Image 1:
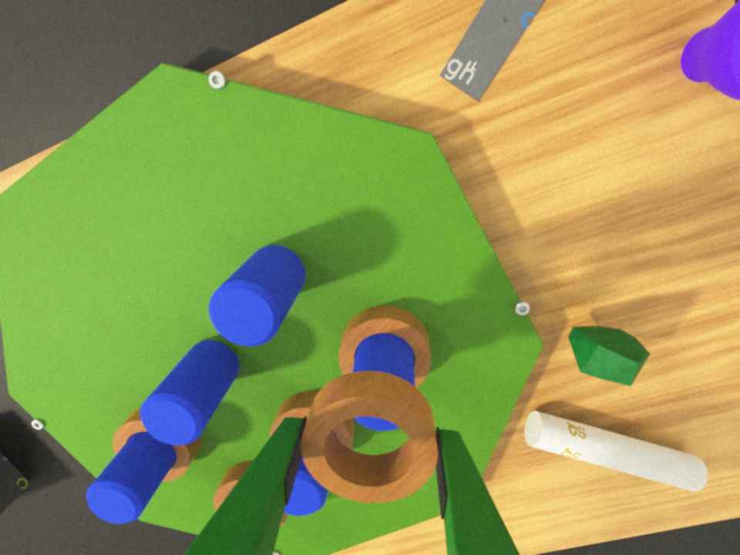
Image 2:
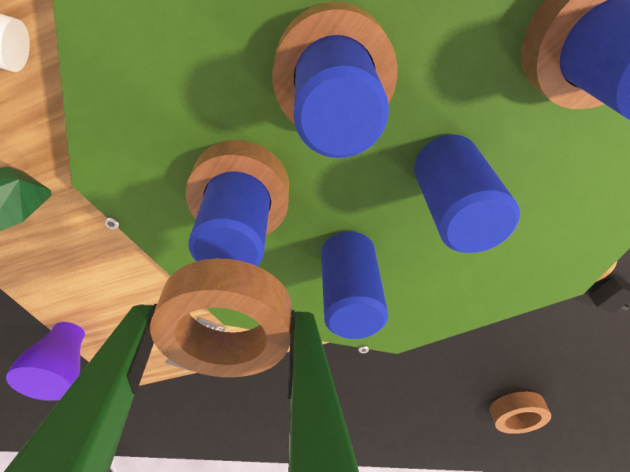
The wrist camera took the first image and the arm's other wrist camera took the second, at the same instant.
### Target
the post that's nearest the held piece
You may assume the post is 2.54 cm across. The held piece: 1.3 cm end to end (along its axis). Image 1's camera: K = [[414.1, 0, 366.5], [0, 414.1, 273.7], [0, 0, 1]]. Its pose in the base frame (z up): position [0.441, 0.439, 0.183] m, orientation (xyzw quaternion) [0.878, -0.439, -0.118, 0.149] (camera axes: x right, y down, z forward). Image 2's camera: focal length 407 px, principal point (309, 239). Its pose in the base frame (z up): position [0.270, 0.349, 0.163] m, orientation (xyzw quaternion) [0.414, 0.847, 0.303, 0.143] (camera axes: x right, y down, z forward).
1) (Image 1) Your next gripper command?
Move the held piece 3 mm to the right and 7 mm further from the camera. Then slide it straight on.
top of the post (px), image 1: (381, 407)
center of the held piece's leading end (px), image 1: (371, 422)
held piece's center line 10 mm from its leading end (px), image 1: (369, 446)
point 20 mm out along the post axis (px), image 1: (378, 448)
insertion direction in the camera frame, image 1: [0.08, -0.36, 0.93]
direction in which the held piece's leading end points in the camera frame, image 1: [0.07, -0.37, 0.93]
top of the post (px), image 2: (225, 252)
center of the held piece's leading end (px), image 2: (227, 305)
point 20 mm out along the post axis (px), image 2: (215, 296)
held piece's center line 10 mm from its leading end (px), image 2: (222, 331)
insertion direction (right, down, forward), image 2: [-0.01, -0.63, 0.78]
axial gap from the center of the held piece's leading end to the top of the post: 17 mm
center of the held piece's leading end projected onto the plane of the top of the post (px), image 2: (234, 268)
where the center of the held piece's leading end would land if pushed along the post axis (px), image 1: (374, 390)
